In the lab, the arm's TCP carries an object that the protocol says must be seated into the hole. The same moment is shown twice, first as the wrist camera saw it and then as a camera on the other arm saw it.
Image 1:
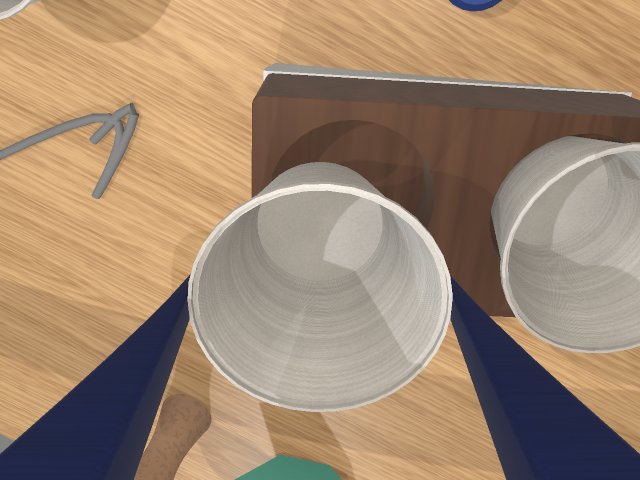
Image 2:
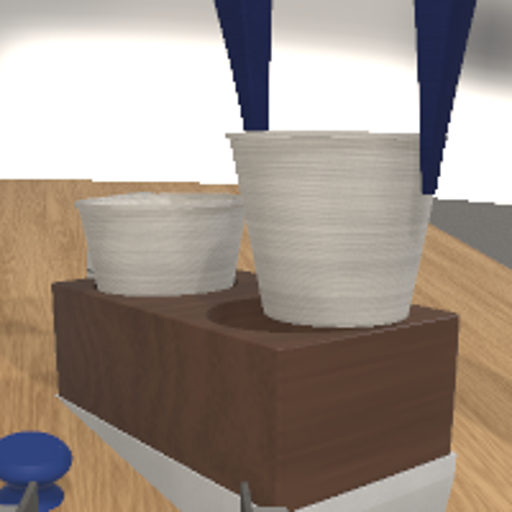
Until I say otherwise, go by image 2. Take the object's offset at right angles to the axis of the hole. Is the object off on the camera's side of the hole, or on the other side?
the camera's side

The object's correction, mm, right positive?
-14.0 mm

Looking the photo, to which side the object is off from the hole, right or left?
Right

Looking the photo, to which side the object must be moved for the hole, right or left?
Left
